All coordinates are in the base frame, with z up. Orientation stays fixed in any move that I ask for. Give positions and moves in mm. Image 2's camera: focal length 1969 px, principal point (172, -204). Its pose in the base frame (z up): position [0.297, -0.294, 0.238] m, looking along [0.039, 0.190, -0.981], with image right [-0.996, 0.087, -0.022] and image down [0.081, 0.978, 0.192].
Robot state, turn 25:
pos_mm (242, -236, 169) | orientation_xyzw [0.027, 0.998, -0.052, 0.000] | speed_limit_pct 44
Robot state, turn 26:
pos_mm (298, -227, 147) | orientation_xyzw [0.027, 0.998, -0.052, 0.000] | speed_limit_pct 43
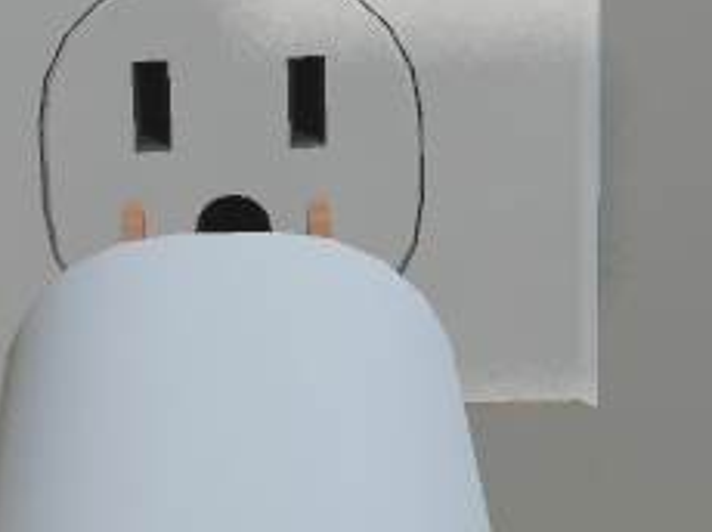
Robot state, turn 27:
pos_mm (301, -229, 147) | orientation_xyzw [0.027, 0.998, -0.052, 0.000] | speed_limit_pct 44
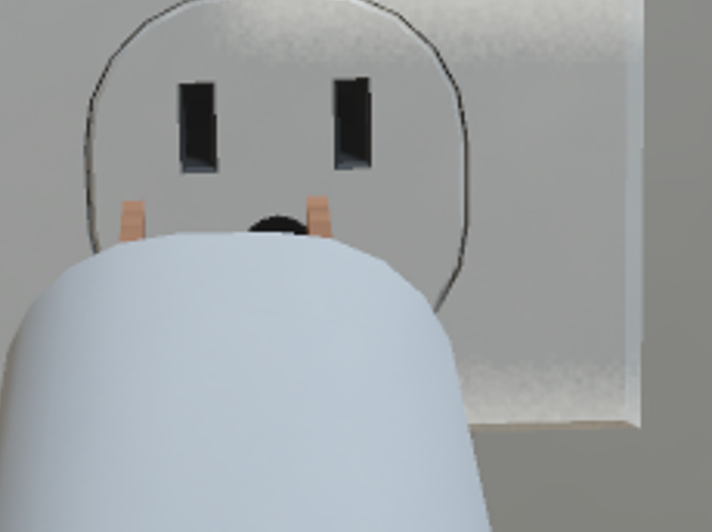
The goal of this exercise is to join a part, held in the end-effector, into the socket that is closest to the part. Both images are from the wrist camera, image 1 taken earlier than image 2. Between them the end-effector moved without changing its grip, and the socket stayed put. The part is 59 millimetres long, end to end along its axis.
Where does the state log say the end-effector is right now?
(301, -229, 147)
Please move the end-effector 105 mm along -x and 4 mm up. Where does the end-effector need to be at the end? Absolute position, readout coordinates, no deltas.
(196, -229, 151)
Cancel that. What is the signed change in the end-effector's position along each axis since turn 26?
(3, -2, 0)
